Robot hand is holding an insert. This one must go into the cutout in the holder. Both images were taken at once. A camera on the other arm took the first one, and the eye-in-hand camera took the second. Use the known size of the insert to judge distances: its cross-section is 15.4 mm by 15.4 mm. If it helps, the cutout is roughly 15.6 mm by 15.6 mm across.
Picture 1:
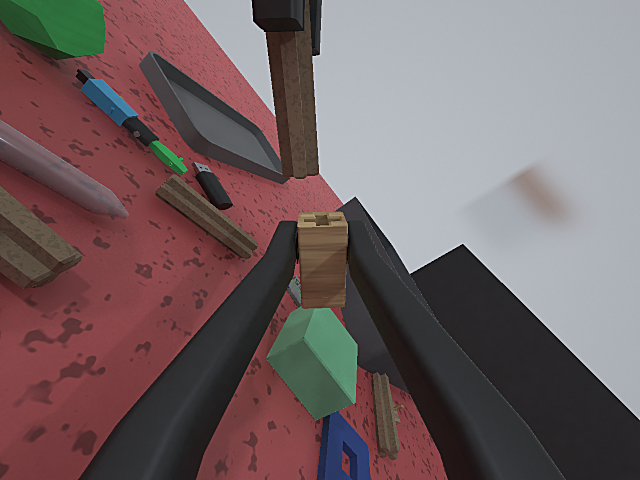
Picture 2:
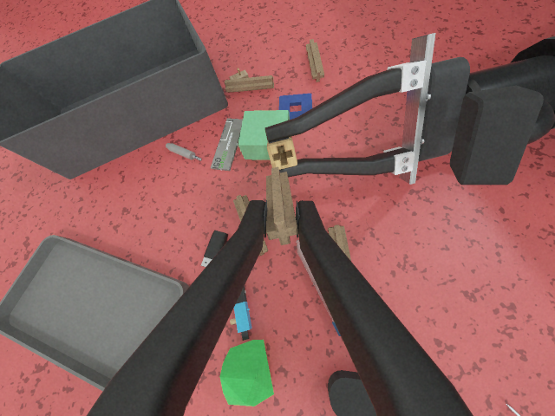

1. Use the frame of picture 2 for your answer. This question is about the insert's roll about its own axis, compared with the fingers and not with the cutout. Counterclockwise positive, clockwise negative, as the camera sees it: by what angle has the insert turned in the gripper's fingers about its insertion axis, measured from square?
12°
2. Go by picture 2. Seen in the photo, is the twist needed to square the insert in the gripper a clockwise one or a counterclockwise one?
It's a clockwise twist.
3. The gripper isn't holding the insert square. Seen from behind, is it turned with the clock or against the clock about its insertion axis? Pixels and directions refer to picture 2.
It's turned against the clock.
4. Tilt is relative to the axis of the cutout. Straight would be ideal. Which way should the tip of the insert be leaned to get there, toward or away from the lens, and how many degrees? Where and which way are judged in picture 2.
Away from the lens, 3°
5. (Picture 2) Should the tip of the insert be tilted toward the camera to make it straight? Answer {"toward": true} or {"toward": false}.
{"toward": false}
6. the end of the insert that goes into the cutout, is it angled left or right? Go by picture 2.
left
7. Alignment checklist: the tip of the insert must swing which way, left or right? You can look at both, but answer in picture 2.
right
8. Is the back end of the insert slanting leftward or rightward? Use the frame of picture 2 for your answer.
It slants rightward.
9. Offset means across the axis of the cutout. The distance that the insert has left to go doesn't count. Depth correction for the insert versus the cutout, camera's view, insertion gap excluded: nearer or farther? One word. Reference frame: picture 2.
nearer
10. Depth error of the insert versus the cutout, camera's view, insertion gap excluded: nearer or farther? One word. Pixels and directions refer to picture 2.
farther
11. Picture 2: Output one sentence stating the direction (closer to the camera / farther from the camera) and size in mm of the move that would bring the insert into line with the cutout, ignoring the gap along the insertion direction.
Move it 9.4 mm closer to the camera.
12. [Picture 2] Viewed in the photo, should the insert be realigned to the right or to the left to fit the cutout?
Right
